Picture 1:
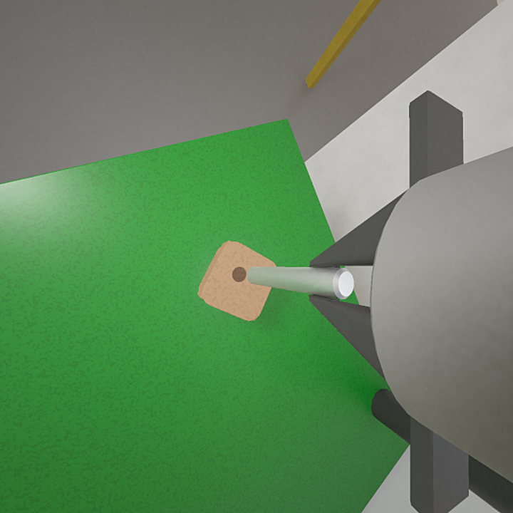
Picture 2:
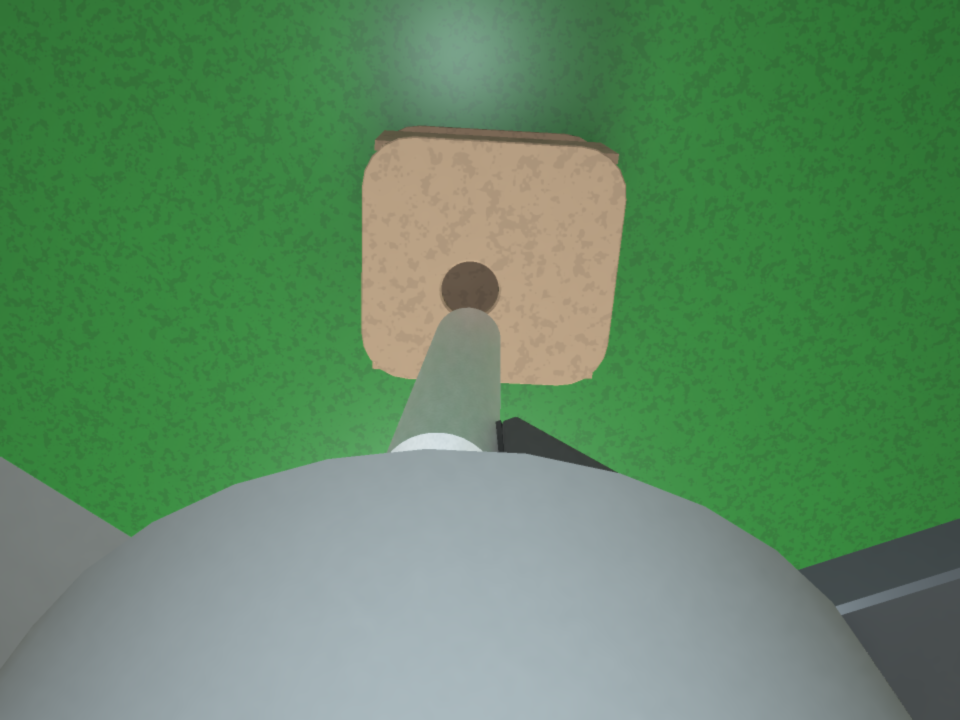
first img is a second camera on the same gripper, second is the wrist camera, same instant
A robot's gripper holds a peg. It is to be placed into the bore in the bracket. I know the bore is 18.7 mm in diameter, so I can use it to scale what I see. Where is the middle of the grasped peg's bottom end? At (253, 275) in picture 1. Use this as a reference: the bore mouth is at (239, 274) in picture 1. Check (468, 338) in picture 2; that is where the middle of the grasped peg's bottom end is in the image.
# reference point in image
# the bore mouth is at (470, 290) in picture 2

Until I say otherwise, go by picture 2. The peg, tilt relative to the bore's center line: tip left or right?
Right

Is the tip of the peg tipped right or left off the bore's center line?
Right

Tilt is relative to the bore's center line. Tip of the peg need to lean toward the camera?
Yes

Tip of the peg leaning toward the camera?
No

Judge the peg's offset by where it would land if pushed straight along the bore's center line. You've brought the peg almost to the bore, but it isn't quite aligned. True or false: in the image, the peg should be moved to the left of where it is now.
False

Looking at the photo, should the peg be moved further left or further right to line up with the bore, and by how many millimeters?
Further right, 1.2 mm
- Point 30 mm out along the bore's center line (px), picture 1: (248, 275)
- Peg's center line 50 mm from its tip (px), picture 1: (285, 278)
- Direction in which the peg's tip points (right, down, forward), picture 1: [-0.51, 0.02, 0.86]
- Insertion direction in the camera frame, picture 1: [-0.38, 0.03, 0.93]
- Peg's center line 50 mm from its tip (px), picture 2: (457, 390)
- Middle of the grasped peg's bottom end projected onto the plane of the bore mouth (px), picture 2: (466, 290)
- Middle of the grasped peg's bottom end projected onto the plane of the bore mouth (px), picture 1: (240, 273)
